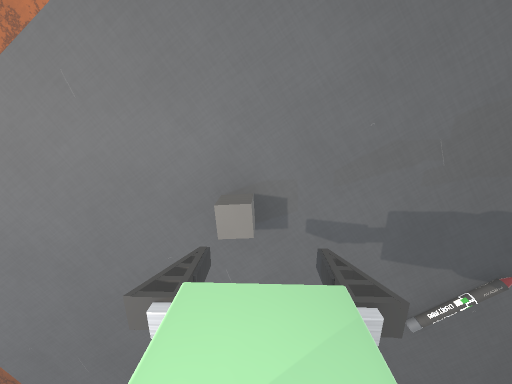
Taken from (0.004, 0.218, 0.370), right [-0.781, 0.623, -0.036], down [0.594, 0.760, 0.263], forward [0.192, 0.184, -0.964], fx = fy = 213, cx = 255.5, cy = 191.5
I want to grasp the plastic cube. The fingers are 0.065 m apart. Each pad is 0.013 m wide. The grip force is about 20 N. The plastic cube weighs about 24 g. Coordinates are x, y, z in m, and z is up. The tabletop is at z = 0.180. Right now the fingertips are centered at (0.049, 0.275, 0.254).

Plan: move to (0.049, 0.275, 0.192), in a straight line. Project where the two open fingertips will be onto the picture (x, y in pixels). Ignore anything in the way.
(227, 217) and (299, 218)

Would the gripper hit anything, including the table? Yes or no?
Yes
